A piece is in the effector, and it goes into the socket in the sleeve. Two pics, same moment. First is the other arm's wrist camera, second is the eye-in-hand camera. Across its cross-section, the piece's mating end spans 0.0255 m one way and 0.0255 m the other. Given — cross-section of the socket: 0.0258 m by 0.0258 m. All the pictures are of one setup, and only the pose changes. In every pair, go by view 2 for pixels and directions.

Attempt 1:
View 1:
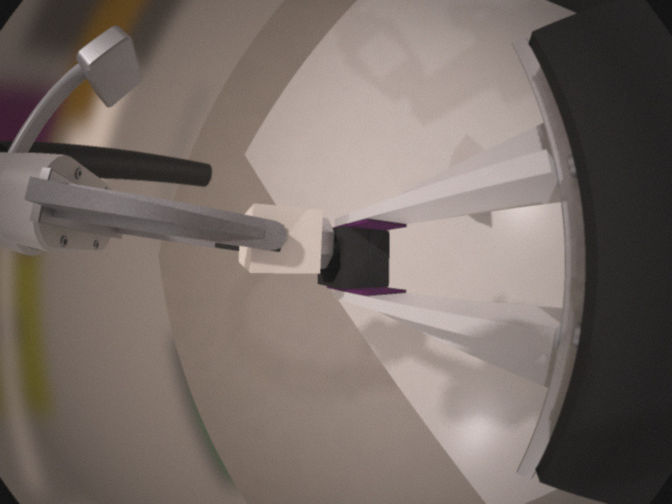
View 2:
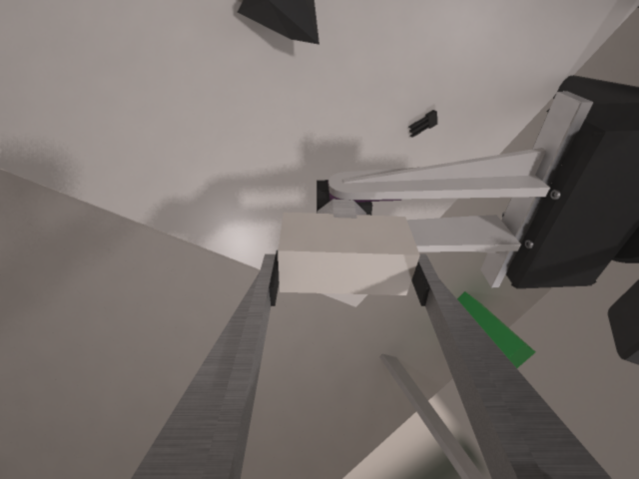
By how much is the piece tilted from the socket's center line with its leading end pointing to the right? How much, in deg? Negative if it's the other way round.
0

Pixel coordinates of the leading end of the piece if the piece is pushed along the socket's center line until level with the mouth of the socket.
[340, 216]

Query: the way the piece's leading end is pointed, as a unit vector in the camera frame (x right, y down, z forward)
[-0.01, -0.64, 0.77]

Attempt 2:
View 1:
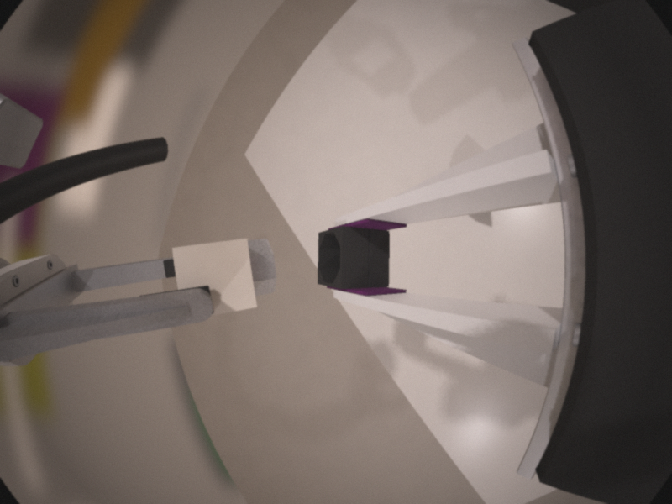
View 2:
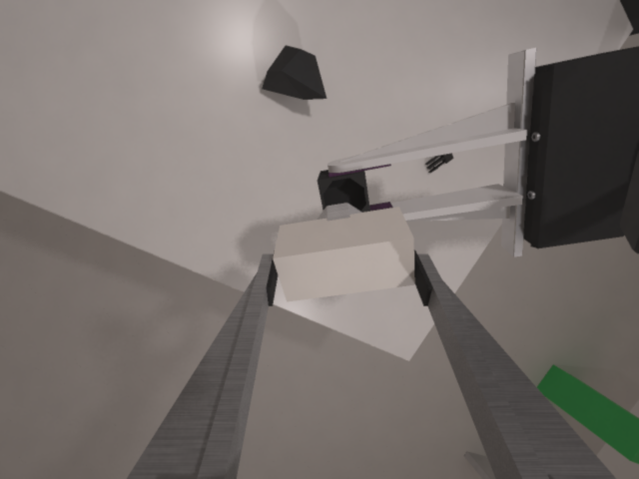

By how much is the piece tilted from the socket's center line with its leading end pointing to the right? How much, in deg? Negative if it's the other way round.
-4

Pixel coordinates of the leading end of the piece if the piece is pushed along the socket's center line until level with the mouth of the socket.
[341, 206]

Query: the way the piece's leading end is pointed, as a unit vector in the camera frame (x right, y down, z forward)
[0.00, -0.54, 0.84]

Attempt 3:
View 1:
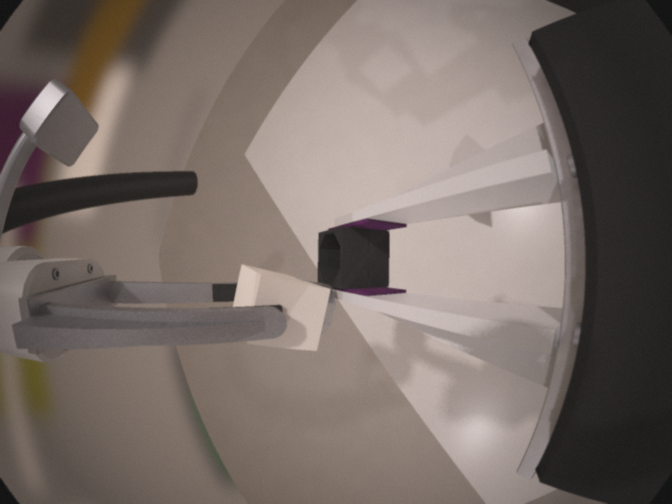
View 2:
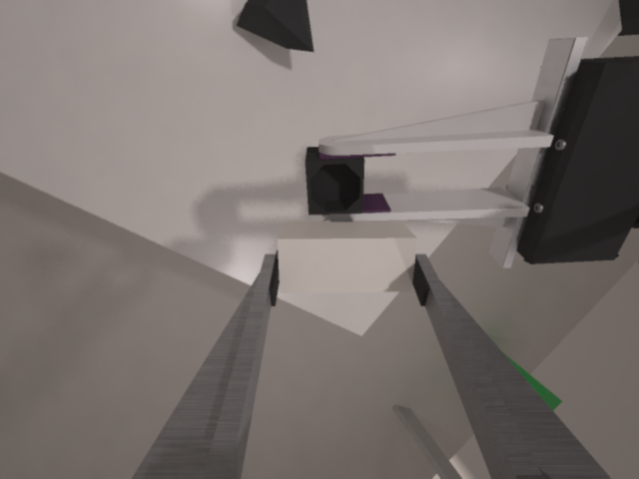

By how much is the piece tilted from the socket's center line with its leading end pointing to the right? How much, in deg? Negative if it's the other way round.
-3

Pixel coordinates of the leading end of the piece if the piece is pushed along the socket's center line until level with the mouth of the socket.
[338, 232]

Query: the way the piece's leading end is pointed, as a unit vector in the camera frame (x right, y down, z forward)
[-0.03, -0.33, 0.94]

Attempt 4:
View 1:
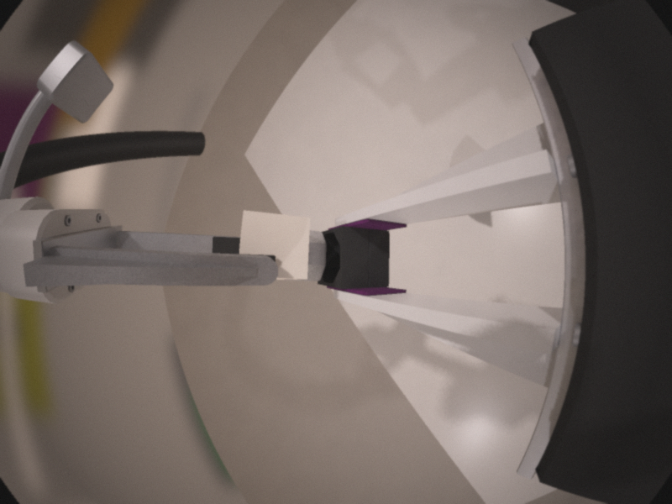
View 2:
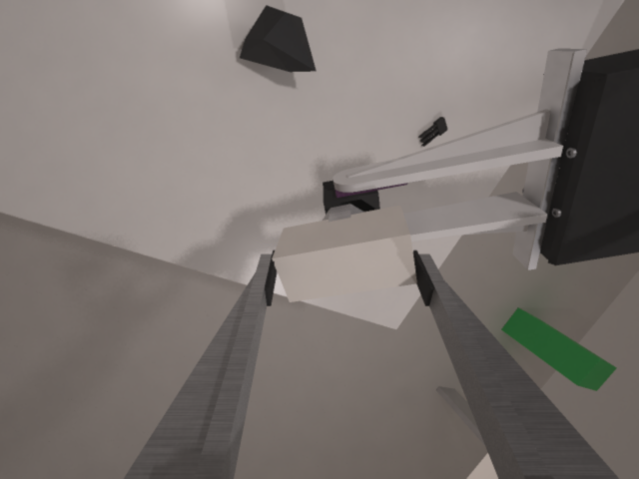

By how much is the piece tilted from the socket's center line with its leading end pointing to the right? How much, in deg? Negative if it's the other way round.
4

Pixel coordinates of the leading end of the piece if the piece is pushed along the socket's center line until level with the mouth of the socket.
[345, 222]

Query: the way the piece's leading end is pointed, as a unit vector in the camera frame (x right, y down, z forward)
[0.08, -0.51, 0.86]
